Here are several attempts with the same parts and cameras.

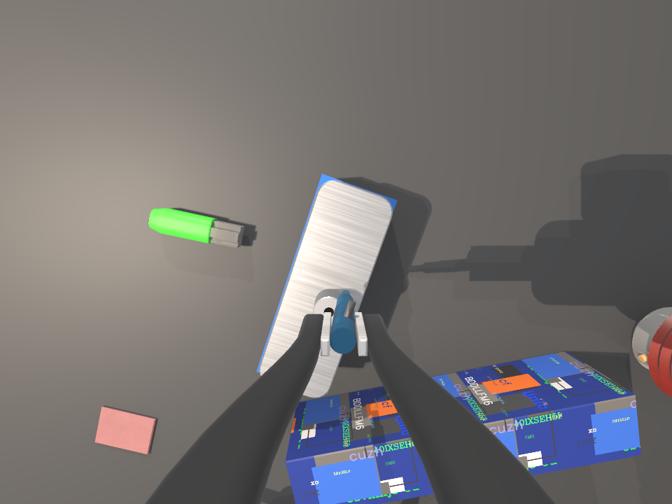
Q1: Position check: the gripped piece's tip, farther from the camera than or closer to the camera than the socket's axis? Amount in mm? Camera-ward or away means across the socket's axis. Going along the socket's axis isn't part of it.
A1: 8 mm closer
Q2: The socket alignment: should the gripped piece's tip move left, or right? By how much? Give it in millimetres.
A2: 7 mm left
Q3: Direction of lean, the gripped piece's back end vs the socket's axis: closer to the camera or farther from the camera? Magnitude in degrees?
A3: 2° closer

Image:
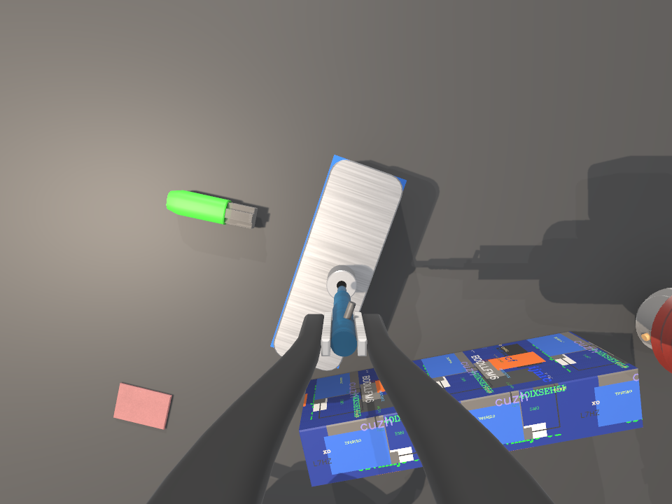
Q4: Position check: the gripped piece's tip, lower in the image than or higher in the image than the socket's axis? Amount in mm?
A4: 0 mm
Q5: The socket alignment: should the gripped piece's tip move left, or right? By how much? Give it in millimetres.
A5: 0 mm
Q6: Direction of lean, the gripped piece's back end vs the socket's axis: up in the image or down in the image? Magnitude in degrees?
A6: 0°

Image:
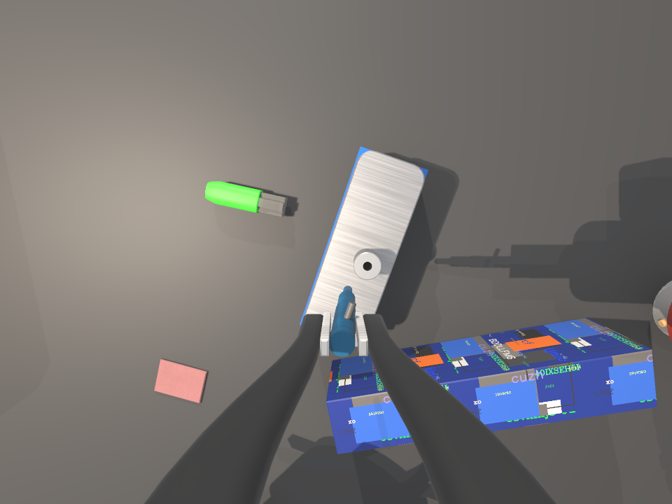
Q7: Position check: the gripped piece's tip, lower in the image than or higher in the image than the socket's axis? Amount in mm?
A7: 6 mm lower
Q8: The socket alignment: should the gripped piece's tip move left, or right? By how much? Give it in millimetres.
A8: 9 mm right
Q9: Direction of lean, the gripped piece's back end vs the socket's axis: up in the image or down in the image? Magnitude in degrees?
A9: 0°

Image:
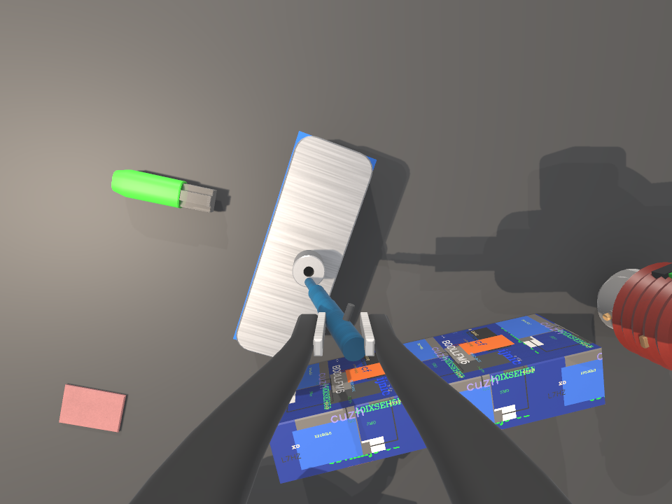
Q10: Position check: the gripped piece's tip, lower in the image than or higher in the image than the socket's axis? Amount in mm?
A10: 4 mm lower
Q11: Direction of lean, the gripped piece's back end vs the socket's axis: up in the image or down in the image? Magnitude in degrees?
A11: 4° down

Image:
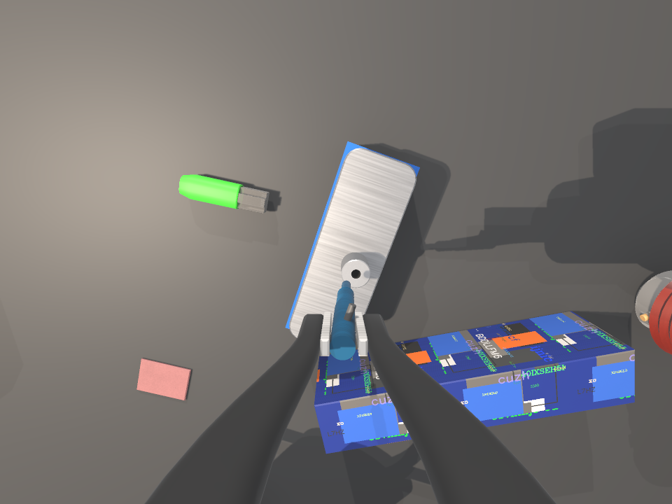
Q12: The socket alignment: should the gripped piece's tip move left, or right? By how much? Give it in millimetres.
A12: 5 mm right
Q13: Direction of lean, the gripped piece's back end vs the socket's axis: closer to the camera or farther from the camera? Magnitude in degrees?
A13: 3° closer

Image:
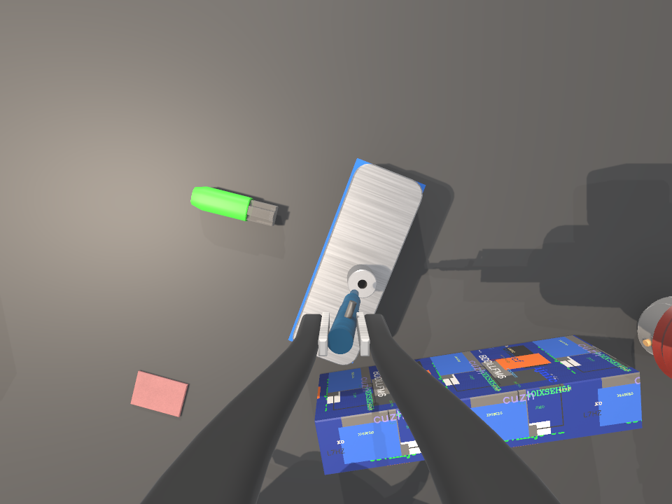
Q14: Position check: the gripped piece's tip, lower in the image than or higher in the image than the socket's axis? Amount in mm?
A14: 0 mm
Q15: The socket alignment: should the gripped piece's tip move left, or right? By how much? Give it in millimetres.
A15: 4 mm right
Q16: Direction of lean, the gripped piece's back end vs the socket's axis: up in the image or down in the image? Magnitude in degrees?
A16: 3° up
